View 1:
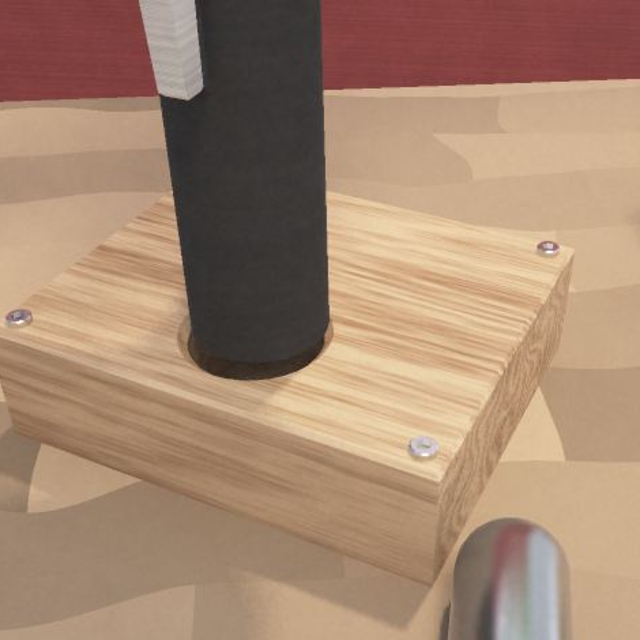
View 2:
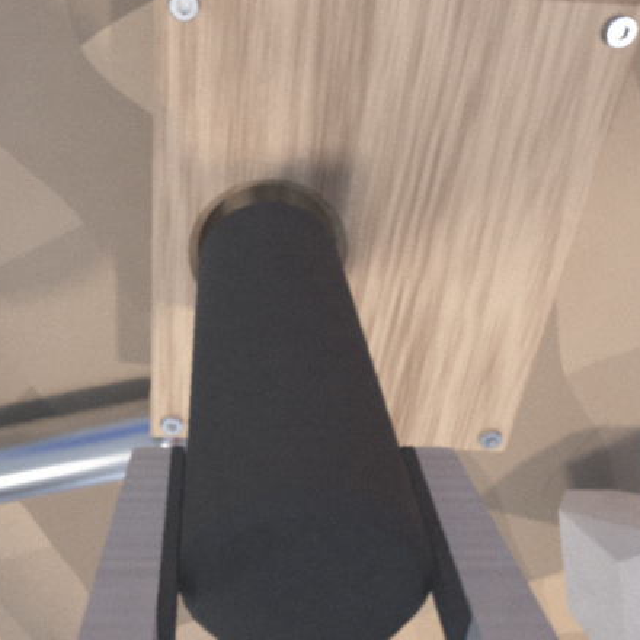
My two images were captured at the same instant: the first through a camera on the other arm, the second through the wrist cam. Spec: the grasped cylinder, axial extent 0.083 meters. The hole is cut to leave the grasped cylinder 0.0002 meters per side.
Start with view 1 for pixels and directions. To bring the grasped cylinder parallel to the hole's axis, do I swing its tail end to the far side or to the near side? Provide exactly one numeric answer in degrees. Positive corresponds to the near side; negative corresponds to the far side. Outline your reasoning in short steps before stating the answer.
If it were straight, the grasped cylinder would be seen about 54° from end-on
It's seen about 54° from end-on
Its tail end leans 54 - 54 = 0°
Answer: 0
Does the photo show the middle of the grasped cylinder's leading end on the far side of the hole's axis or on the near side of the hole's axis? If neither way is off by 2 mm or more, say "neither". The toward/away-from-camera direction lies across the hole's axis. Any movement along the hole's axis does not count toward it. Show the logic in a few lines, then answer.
View 1: leading end at (261, 327), hole at (255, 331)
View 2: leading end at (267, 262), hole at (267, 253)
Let g be the gap along the axis, d the offset away from view 1's camera, and s the offset to the right in view 1
s ≈ 1.3 mm
In view 1 it looks 0.7 mm out along the axis: 0.81 g + 0.59 d = 0.7
In view 2 it looks -0.2 mm across the axis (right is positive): 0.93 d + 0.38 s = -0.2
Solving: g = 1.4 mm, d = -0.7 mm
Answer: neither
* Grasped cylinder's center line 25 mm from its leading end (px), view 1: (253, 228)
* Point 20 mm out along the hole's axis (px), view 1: (249, 253)
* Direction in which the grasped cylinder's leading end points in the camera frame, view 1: [-0.01, 0.78, 0.62]
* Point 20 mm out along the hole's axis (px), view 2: (273, 300)
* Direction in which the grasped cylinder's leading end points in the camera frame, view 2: [0.00, -0.50, 0.87]
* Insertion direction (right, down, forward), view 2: [0.00, -0.50, 0.87]
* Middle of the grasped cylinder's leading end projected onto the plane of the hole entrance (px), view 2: (267, 259)
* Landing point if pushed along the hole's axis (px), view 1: (261, 332)
